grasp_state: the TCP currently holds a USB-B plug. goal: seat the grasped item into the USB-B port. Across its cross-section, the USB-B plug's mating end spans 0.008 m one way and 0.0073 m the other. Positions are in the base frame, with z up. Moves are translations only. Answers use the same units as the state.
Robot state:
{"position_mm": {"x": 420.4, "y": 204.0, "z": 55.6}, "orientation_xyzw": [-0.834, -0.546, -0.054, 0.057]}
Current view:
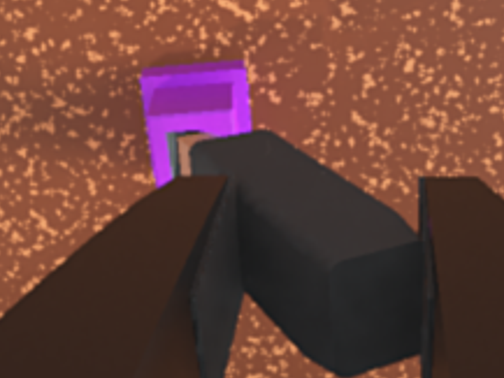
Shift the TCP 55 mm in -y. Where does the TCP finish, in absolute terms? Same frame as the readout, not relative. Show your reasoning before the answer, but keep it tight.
Now at {"x": 420.4, "y": 204.0, "z": 55.6}
Move by {"x": 0.0, "y": -55.0, "z": 0.0}
x: 420.4 + 0.0 = 420.4
y: 204.0 - 55.0 = 149.0
z: 55.6 + 0.0 = 55.6
So: {"x": 420.4, "y": 149.0, "z": 55.6}
